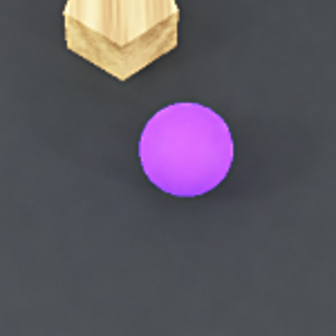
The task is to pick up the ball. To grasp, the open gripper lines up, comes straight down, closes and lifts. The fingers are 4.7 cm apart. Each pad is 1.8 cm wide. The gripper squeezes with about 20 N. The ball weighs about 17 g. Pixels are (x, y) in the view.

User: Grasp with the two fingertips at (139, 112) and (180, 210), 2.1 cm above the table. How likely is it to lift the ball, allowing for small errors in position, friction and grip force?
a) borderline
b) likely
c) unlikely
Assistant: b
